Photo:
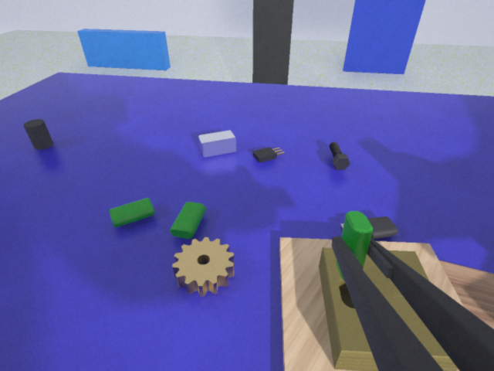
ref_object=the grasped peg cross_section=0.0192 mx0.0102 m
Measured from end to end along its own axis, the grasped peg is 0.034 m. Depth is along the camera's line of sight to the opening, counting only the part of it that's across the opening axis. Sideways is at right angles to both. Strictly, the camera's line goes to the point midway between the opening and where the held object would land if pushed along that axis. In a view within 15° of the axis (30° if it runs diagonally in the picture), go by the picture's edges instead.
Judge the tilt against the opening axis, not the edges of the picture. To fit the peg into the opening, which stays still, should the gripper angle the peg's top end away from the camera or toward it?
Angle the top end 10 degrees toward the camera.
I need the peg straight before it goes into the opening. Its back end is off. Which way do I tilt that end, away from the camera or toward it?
Toward the camera.
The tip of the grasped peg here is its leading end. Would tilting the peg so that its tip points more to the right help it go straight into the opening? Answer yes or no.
no
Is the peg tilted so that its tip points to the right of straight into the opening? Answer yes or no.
yes
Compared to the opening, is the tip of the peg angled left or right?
Right.
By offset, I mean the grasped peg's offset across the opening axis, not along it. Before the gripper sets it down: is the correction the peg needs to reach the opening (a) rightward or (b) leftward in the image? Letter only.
a
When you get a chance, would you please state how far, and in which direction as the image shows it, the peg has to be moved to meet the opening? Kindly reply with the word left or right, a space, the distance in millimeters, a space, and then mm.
right 4.5 mm
